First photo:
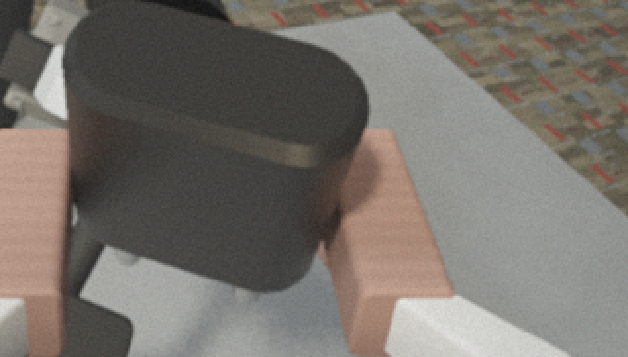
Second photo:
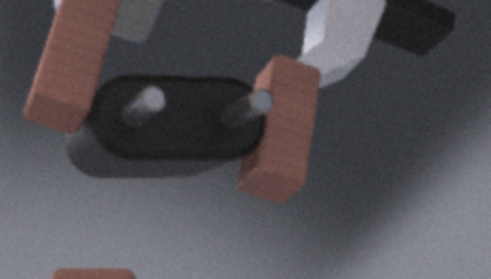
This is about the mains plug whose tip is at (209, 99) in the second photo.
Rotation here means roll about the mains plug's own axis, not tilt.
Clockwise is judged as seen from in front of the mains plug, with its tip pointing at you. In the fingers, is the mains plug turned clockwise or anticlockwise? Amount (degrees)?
18° anticlockwise
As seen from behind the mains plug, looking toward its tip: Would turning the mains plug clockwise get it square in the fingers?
no
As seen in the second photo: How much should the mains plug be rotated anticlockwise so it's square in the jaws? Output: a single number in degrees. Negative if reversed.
-18
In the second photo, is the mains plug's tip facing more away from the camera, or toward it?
toward
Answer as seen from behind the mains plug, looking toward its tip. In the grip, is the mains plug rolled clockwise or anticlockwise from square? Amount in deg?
18° clockwise
